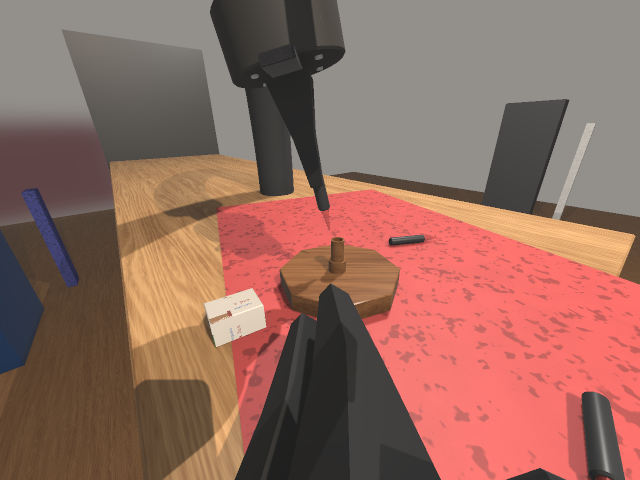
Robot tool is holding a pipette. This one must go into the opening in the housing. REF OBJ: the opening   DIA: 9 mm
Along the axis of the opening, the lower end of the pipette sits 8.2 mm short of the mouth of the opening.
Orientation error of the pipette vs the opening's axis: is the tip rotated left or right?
Right
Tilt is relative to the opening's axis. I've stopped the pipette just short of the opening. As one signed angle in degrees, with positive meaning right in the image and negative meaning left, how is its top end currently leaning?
-12.7°
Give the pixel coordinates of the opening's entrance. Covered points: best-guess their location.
[337, 239]
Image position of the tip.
[329, 229]
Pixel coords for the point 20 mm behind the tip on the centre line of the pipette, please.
[324, 207]
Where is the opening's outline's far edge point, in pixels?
[337, 237]
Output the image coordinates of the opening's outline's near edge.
[337, 241]
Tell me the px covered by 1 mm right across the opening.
1.2
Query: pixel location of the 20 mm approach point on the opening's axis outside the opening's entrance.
[337, 217]
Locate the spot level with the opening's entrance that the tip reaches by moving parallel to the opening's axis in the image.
[329, 237]
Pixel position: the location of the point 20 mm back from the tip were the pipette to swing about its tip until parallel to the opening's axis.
[329, 206]
